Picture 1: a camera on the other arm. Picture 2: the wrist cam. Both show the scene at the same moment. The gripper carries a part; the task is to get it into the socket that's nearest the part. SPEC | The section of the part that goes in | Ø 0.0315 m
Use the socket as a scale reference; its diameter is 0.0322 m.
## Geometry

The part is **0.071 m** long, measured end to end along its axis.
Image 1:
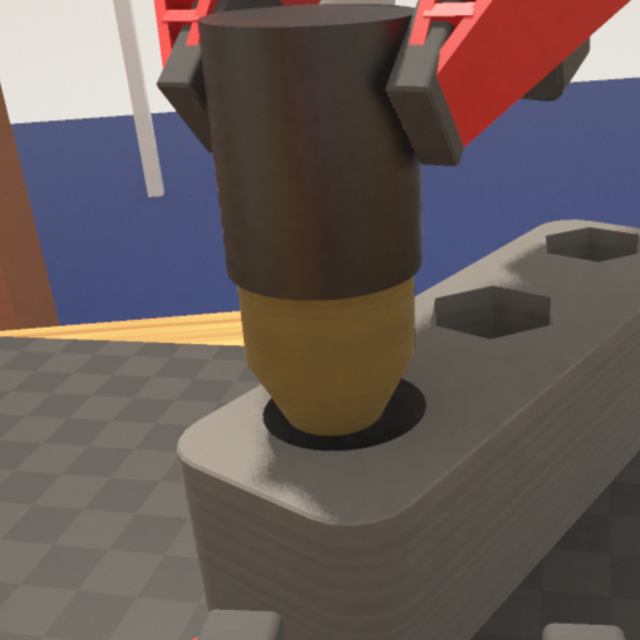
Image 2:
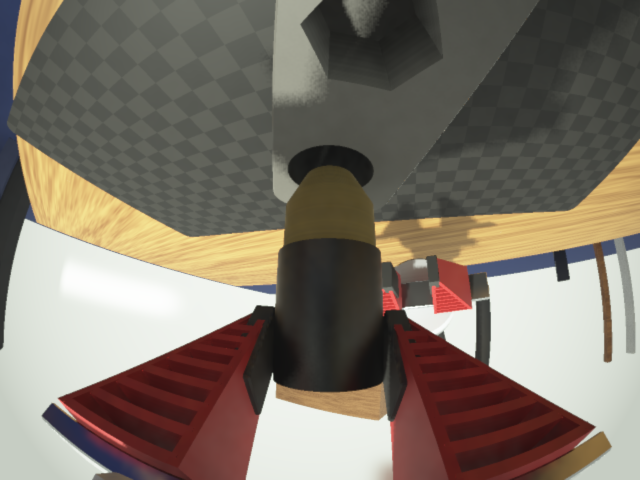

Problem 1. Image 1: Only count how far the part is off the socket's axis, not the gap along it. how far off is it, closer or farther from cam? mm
closer, 2.6 mm

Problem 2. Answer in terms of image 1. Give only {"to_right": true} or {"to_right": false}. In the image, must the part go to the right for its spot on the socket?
{"to_right": true}
